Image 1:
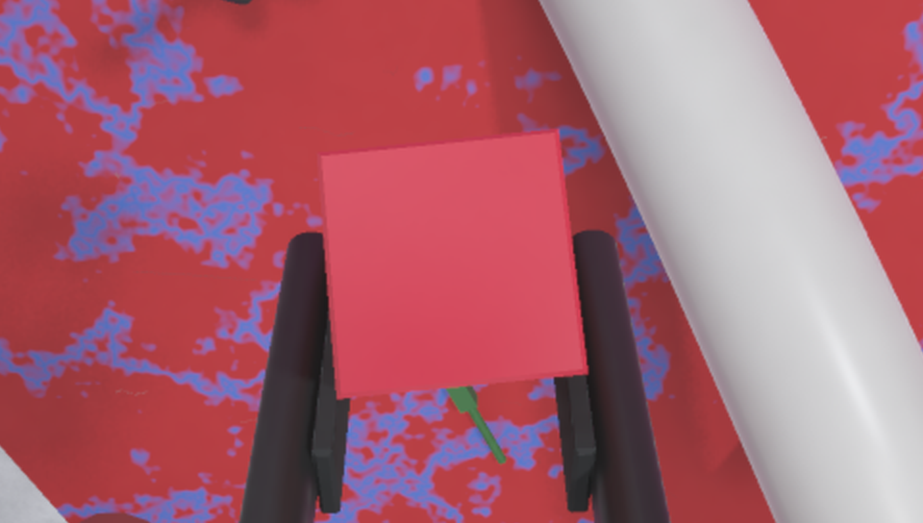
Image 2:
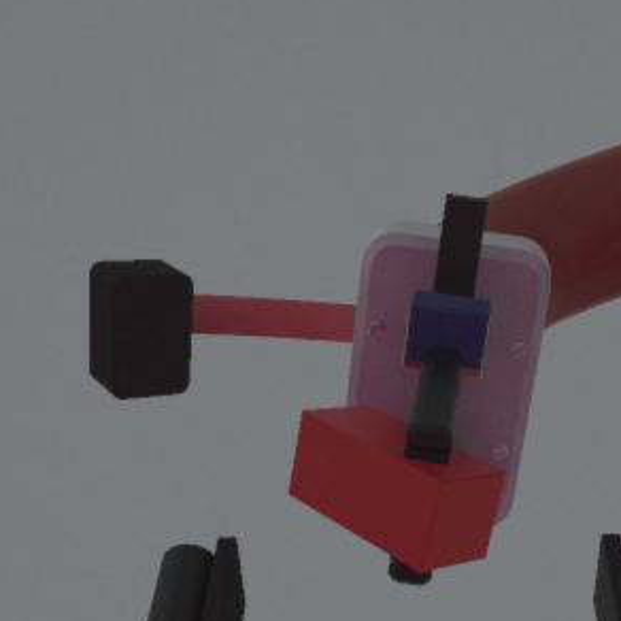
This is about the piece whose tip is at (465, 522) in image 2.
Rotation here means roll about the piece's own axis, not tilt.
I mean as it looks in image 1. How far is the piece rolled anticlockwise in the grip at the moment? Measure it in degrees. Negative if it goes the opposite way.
5
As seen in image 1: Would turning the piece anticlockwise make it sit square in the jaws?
No
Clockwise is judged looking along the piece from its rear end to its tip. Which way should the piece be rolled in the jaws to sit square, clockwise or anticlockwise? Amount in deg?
Clockwise, 5 deg
